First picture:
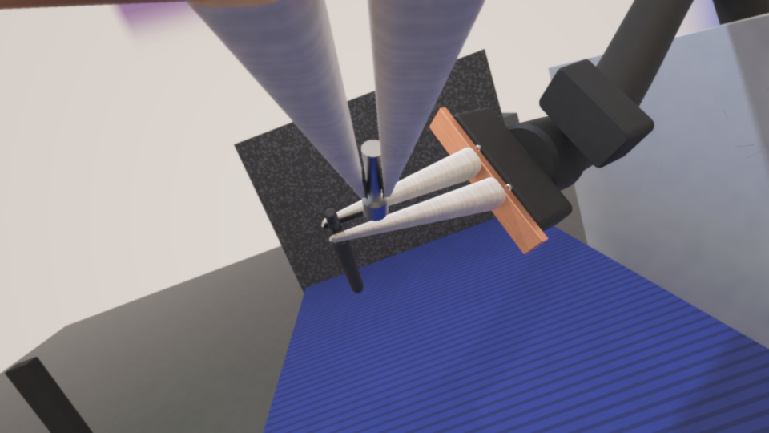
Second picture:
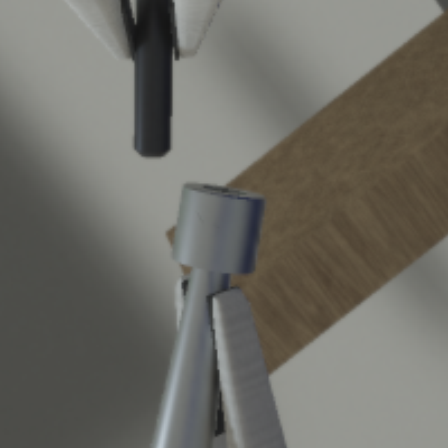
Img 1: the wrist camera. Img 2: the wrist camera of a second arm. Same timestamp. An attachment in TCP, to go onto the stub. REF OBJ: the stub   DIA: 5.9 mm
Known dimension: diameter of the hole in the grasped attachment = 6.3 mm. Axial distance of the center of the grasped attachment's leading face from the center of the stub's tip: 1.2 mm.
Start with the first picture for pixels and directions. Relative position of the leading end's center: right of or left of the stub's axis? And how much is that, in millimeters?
20.9 mm right

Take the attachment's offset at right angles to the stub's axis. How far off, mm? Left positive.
-20.9 mm

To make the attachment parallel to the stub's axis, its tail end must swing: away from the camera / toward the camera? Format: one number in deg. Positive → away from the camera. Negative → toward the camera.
-9.6

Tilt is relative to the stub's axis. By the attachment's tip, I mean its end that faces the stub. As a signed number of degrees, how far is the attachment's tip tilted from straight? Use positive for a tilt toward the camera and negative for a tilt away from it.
+9.6°

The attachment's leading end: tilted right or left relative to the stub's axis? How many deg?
4.0° left

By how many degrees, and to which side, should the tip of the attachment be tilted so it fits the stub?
4.0° to the right
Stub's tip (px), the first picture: (330, 212)
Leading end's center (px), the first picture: (375, 211)
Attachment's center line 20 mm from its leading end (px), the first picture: (374, 183)
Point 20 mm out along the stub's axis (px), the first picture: (322, 192)
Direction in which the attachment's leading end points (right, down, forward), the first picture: [0.00, 0.58, 0.82]
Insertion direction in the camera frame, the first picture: [0.03, 0.42, 0.91]
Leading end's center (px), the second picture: (225, 190)
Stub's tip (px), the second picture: (152, 155)
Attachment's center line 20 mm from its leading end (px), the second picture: (201, 332)
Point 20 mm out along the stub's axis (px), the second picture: (150, 280)
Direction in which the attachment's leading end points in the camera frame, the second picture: [0.16, -0.99, -0.03]
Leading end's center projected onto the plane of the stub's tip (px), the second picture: (225, 182)
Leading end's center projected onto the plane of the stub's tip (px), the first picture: (375, 212)
